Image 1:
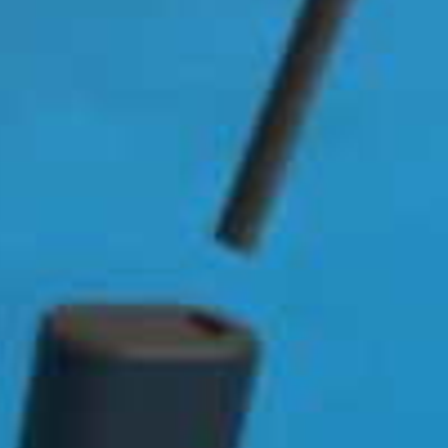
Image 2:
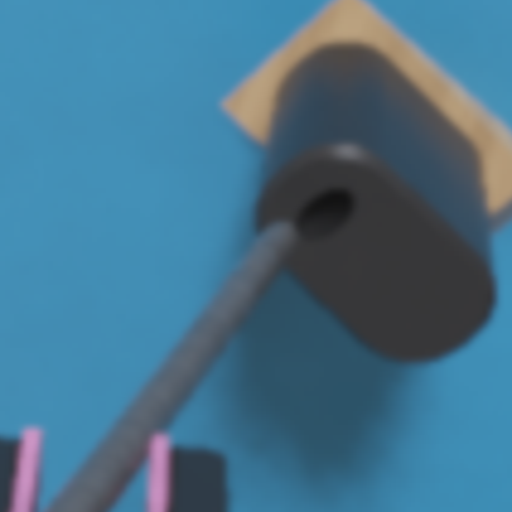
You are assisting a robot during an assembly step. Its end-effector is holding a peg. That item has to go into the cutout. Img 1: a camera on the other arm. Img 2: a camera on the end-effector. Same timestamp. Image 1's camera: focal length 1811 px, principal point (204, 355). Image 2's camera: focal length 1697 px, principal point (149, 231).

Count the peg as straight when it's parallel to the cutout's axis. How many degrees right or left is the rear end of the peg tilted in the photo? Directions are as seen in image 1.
9° right.
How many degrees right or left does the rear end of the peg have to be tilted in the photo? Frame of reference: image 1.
9° left.
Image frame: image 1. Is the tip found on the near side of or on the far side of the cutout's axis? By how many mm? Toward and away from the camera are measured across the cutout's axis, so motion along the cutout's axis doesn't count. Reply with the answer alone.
5 mm to the far side
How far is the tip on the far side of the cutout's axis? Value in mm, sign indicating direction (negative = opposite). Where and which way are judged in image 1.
5
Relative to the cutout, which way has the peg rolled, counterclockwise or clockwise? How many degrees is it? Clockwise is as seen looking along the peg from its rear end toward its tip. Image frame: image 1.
16° counterclockwise
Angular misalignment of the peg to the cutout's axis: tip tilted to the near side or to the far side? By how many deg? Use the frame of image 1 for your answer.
8° to the near side
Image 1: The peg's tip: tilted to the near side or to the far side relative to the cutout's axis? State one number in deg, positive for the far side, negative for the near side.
-8
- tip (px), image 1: (232, 247)
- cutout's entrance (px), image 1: (206, 324)
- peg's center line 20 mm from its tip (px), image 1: (281, 119)
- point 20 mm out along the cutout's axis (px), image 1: (233, 193)
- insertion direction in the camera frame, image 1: [-0.19, 0.92, 0.33]
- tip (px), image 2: (273, 250)
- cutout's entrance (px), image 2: (324, 214)
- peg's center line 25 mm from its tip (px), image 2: (217, 325)
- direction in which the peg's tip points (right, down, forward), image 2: [0.30, -0.30, 0.90]
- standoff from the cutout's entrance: 11 mm
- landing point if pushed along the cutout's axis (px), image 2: (278, 211)
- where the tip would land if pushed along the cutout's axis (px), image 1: (218, 314)
